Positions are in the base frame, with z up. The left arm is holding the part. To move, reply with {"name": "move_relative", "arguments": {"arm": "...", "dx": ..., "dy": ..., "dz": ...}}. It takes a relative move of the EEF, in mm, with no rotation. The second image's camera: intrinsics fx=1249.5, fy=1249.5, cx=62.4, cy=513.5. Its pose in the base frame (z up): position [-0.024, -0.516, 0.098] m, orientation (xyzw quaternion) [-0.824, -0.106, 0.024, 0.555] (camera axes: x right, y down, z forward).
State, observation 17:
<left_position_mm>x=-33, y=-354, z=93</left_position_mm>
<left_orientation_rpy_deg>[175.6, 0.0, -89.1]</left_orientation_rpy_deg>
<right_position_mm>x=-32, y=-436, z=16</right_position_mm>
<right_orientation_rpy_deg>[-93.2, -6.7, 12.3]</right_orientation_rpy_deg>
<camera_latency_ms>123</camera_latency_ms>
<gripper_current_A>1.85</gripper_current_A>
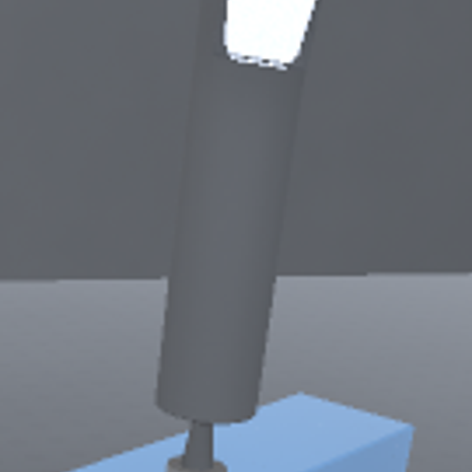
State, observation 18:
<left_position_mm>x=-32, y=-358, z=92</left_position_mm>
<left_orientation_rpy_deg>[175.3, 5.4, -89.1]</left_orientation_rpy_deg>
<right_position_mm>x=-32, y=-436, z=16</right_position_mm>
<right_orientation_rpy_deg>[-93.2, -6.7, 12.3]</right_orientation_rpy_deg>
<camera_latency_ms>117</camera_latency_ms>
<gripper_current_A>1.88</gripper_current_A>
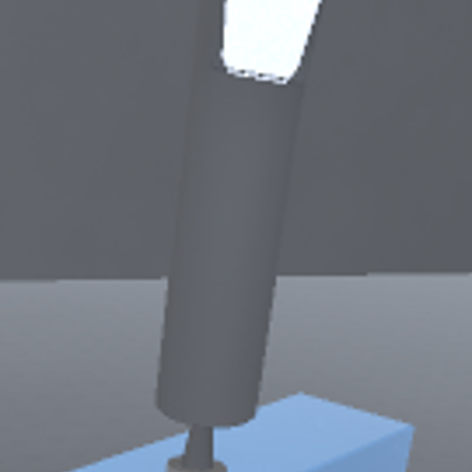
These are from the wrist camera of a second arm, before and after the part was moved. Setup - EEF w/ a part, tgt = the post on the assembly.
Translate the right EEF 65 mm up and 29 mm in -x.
{"name": "move_relative", "arguments": {"arm": "right", "dx": -29, "dy": 0, "dz": 65}}
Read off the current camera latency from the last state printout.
117 ms
